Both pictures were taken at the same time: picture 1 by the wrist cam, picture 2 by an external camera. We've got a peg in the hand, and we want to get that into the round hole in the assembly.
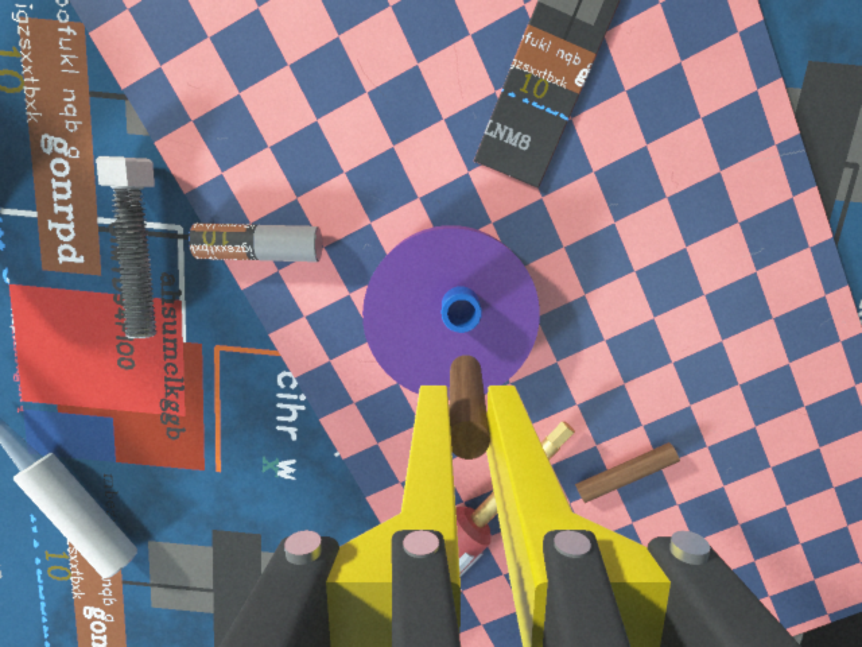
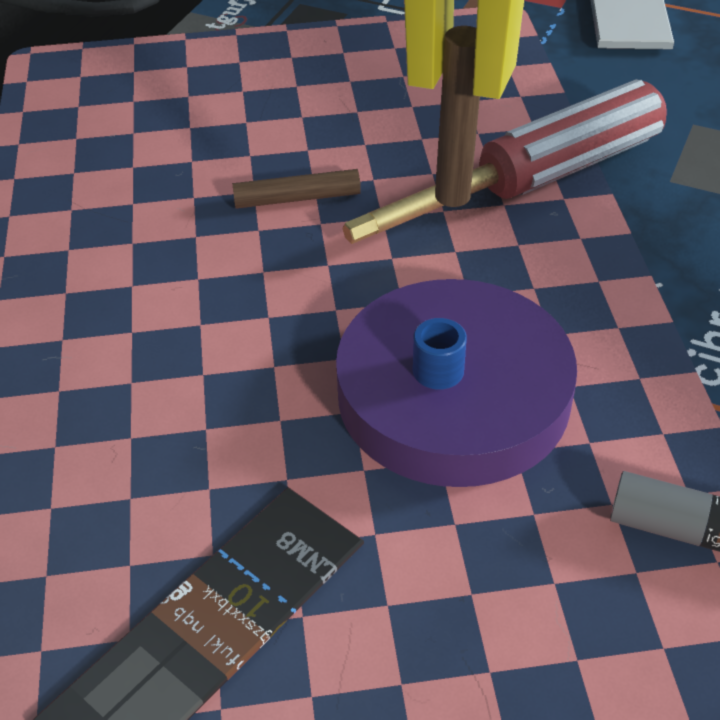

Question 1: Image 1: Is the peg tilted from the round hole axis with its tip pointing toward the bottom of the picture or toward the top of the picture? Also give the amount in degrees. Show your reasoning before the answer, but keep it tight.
Tip at (465, 369)
30 mm back along its center line: (467, 410)
If it were straight, that would be at (470, 410)
The difference has a component of 0.0 px toward the bottom of the picture
At about 3.82 px/mm, that's 0.0 / 3.82 = 0.0 mm
Its back end leans asin(0.0 / 30) = 0° that way
So: 0°
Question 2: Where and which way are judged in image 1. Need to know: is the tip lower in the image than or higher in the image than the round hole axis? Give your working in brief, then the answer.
Tip at (465, 369), round hole at (461, 313)
Gap along the axis ≈ 45.6 mm
Pushed straight in, it lands at (461, 329)
Its miss has a component of 15.8 px toward the bottom of the picture
Scale that way ≈ 2.59 px/mm
Offset = 15.8 / 2.59 = 6.1 mm
So: Lower
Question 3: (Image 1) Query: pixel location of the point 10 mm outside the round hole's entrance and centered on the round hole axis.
(462, 320)
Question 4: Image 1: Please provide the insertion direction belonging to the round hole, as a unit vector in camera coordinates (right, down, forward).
[0.03, -0.26, 0.97]
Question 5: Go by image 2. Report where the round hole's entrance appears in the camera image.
(440, 335)
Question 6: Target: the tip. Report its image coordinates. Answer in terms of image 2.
(452, 195)
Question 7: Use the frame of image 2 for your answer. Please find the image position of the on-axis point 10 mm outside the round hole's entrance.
(441, 310)
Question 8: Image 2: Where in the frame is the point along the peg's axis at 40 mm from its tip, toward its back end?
(463, 58)
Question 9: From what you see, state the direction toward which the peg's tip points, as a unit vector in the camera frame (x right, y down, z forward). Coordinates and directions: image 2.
[0.00, 0.68, 0.74]
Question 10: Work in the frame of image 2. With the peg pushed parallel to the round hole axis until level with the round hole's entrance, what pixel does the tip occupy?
(445, 321)
